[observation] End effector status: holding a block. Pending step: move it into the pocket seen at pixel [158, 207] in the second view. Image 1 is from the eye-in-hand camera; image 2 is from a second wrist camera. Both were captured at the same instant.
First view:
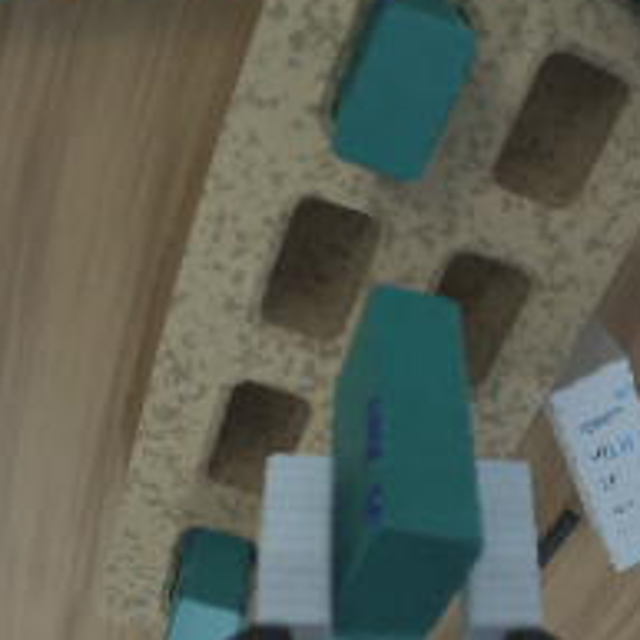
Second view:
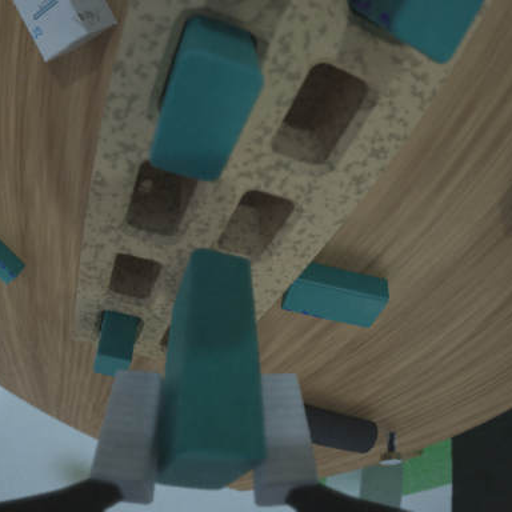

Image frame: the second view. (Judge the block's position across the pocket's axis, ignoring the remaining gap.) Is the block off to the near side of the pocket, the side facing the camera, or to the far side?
far
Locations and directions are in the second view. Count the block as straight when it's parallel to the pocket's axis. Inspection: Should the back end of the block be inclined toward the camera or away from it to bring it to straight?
The back end should be inclined 10° away from the camera.
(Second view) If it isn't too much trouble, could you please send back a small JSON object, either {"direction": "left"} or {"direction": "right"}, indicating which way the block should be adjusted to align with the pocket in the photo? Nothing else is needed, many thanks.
{"direction": "left"}
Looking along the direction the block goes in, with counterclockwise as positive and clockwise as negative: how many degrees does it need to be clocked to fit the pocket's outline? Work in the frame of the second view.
-3°
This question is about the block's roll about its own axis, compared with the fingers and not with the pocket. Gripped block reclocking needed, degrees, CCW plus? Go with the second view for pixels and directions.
+15°
